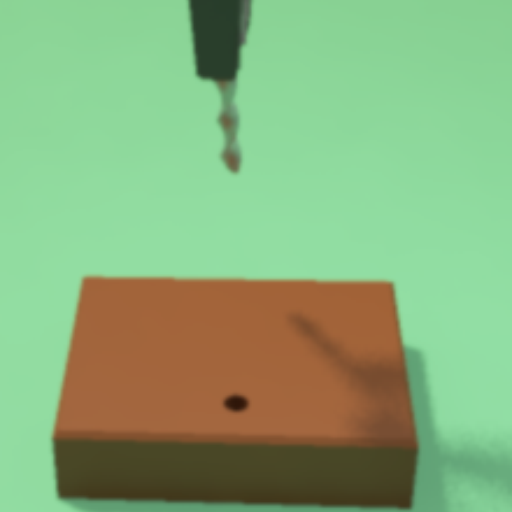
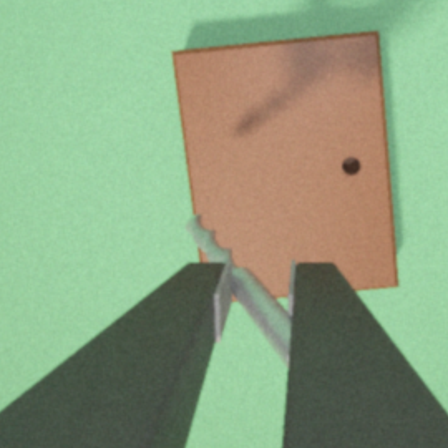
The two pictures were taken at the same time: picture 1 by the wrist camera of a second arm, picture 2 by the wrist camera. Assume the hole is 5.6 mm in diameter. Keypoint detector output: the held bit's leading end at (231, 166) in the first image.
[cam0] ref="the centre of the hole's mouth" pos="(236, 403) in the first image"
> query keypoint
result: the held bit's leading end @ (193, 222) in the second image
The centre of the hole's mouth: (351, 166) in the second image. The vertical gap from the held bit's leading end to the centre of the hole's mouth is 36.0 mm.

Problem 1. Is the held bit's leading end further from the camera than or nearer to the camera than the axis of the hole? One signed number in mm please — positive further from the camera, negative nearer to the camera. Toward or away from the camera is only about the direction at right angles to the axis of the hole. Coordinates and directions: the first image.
39.8
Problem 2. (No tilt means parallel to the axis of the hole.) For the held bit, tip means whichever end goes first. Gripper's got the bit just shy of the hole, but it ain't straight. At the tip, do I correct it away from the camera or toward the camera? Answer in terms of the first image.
Toward
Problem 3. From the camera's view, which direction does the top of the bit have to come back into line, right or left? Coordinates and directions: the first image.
Right
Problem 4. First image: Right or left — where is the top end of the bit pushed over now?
It is pushed over to the left.
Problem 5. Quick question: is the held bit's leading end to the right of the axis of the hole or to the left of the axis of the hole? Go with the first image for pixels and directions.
left
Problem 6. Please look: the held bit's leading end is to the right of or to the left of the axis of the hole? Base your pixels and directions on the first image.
left
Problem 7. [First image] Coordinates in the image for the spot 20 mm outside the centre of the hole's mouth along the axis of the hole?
(237, 329)
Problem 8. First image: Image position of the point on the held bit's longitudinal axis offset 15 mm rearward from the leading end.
(228, 125)
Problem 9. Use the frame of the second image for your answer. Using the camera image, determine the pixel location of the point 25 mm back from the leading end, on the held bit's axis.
(221, 256)
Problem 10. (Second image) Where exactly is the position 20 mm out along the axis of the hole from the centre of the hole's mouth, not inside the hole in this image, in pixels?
(356, 182)
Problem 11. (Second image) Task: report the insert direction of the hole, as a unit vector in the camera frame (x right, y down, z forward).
[0.00, -0.17, 0.99]
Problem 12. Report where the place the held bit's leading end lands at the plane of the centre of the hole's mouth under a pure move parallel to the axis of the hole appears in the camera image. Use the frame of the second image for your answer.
(216, 185)
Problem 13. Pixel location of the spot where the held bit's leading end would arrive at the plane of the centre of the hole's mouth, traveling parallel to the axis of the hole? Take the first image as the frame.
(230, 295)
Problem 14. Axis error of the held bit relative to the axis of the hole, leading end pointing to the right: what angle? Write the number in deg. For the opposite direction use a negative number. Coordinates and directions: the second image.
-23
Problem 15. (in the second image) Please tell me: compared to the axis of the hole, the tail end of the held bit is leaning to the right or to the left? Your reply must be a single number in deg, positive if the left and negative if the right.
-23
